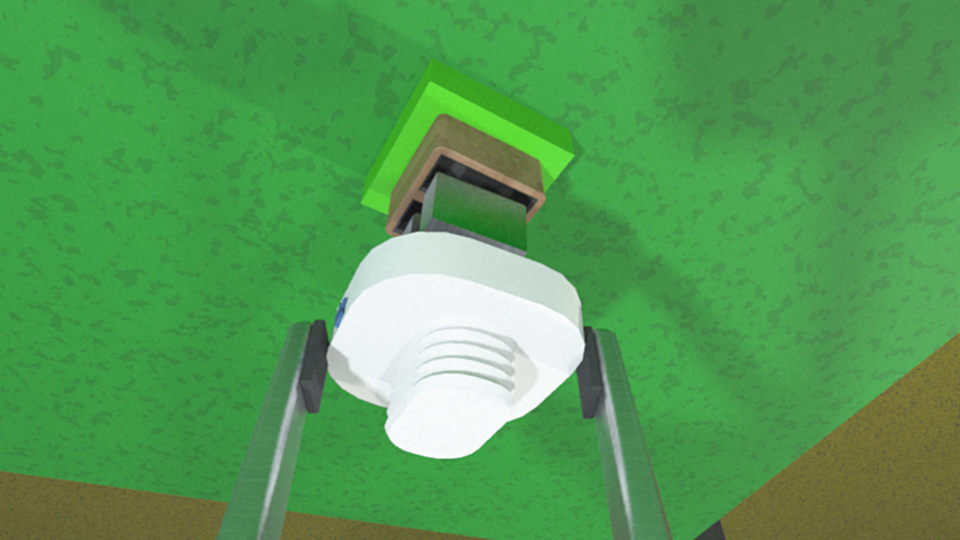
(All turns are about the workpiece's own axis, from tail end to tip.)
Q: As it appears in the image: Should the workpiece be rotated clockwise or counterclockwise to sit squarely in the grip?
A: counterclockwise

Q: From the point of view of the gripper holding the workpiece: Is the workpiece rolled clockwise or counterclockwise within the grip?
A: clockwise
